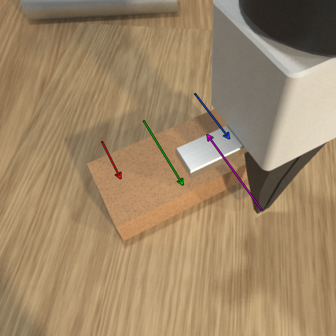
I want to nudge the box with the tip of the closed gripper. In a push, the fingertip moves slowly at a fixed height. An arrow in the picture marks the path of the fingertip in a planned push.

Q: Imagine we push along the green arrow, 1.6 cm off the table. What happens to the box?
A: It slides along with almost no turn.
